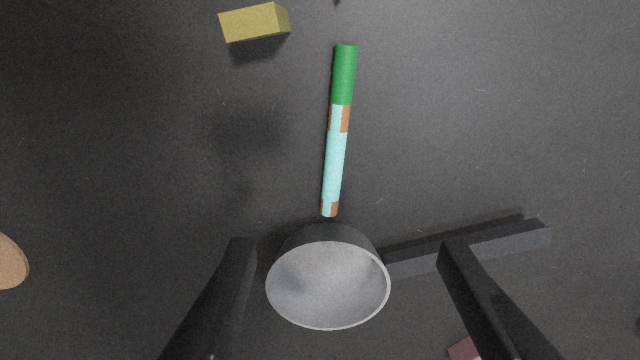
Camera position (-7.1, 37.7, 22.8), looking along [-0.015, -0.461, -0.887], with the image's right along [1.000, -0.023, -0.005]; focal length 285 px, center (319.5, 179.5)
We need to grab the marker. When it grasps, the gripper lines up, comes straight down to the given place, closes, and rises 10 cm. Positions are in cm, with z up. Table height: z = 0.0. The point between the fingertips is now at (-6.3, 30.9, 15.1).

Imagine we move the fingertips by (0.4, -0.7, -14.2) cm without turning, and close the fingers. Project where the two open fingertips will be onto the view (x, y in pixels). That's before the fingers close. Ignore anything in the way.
(298, 136) and (377, 137)

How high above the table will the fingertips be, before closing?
0.9 cm

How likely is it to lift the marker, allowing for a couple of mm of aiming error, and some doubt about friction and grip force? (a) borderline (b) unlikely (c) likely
a
